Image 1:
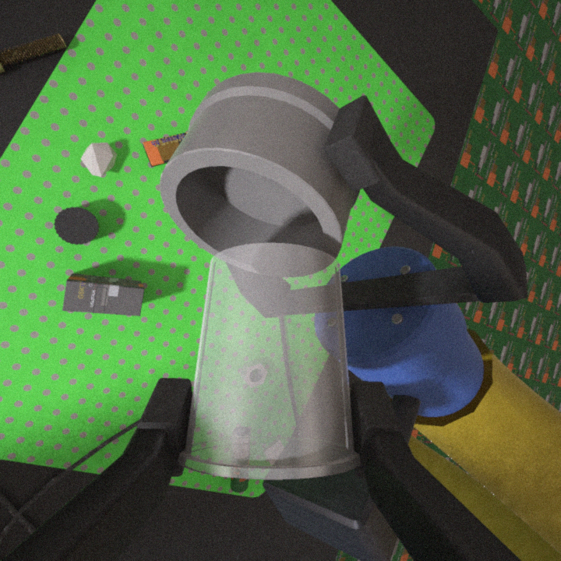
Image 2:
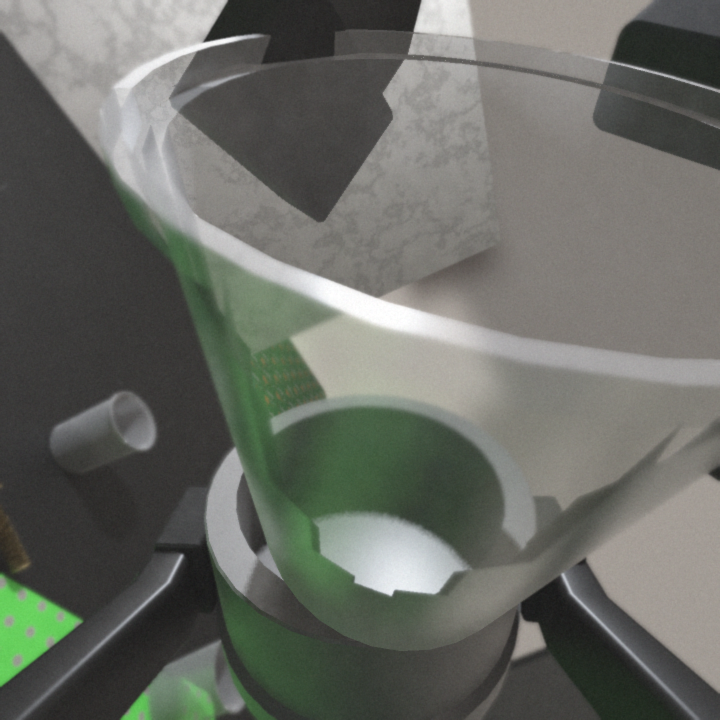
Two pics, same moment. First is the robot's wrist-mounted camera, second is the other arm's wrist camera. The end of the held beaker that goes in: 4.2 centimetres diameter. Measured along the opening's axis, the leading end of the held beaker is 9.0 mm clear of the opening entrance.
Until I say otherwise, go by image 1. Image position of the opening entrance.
[249, 227]
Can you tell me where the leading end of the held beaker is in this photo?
[275, 268]
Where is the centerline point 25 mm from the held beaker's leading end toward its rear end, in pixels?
[273, 345]
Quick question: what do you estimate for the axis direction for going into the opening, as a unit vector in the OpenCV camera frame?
[0.28, -0.84, 0.47]
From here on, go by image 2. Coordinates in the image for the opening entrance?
[370, 479]
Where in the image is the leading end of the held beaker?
[398, 493]
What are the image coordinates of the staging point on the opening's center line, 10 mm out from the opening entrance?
[371, 437]
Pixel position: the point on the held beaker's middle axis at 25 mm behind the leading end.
[426, 394]
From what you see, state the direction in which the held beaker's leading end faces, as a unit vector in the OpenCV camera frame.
[-0.08, 0.70, 0.71]
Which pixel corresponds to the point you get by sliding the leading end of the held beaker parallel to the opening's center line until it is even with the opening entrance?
[396, 533]
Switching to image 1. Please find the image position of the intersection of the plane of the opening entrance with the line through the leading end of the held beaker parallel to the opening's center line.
[283, 247]
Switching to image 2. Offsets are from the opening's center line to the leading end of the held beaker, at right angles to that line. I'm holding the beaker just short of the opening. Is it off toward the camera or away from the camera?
It's off toward the camera.
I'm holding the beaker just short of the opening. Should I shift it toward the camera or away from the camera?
I should shift it away from the camera.
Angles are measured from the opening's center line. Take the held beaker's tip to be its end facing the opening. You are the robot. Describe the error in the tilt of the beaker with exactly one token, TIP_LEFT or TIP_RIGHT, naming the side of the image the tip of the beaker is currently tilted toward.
TIP_LEFT
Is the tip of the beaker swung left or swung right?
It's swung left.
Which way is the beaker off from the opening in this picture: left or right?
right
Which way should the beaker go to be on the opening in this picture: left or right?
left
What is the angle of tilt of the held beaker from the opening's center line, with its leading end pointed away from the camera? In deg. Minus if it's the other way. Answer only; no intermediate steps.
18.0
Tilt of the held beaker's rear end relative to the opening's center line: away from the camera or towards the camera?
Towards
